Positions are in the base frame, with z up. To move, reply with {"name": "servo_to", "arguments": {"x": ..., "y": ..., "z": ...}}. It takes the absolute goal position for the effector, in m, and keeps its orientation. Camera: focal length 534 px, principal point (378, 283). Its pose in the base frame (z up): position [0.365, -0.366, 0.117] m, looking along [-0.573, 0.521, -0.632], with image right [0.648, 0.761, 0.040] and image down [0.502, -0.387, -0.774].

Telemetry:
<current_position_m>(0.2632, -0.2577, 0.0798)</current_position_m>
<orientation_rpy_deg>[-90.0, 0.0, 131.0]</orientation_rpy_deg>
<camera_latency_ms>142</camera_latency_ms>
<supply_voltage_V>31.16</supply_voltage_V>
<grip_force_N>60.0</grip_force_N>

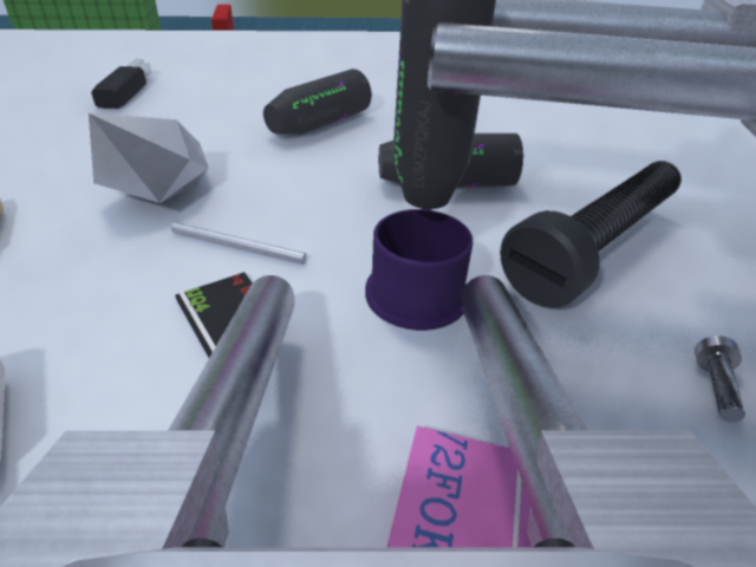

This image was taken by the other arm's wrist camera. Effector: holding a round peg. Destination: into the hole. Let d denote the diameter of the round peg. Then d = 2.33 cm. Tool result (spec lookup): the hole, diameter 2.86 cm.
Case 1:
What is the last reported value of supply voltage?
31.16 V
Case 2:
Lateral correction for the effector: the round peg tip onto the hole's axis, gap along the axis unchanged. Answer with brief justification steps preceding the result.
Now at (0.2632, -0.2577, 0.0798)
Move by (0.0066, -0.0069, 0.0000)
x: 0.2632 + 0.0066 = 0.2698
y: -0.2577 - 0.0069 = -0.2646
z: 0.0798 + 0.0000 = 0.0798
Answer: {"name": "servo_to", "arguments": {"x": 0.2698, "y": -0.2646, "z": 0.0798}}
